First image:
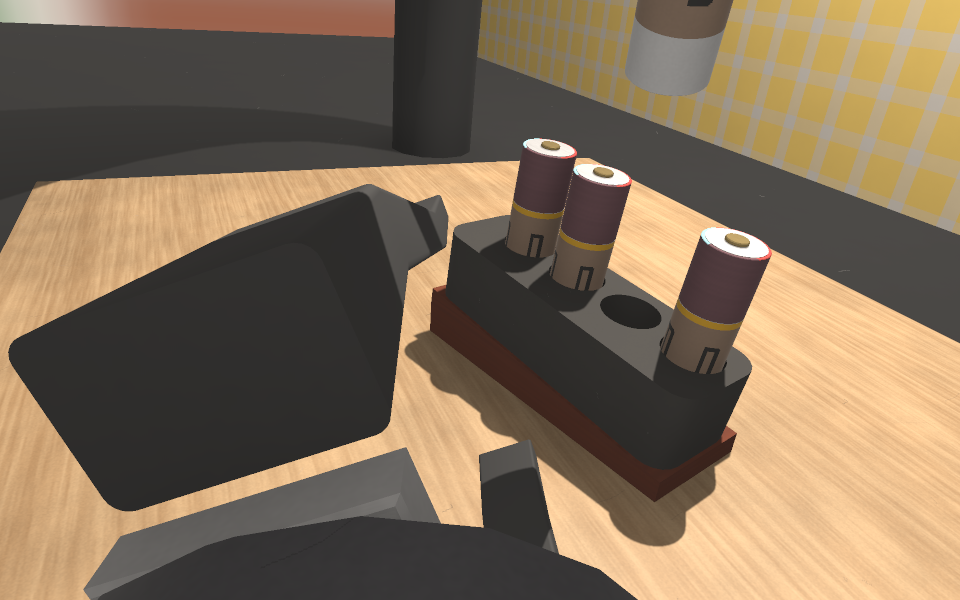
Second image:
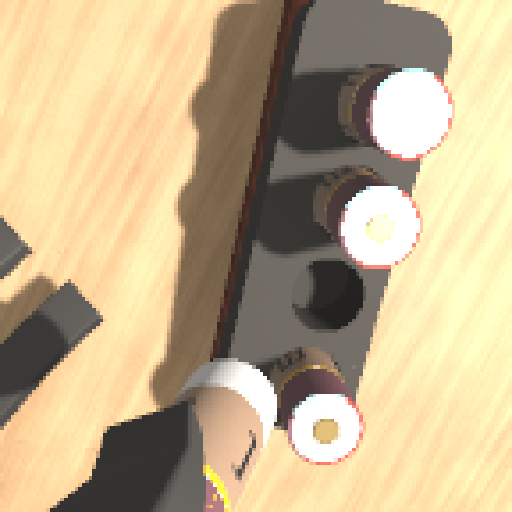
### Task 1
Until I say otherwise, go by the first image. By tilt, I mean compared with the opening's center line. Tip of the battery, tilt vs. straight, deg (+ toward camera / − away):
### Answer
-17°
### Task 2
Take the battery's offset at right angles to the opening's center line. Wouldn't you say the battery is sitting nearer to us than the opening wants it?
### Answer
Yes
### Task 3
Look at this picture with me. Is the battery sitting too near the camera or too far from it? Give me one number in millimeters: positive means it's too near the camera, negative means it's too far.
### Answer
+33.4 mm
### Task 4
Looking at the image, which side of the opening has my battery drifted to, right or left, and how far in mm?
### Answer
Left, 9.9 mm
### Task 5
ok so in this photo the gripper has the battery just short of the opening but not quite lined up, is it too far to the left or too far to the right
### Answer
too far to the left
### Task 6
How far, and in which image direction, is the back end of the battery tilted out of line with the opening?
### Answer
2° to the left
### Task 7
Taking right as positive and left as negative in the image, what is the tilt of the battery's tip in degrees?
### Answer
2°
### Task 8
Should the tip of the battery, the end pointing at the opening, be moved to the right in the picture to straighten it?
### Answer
No
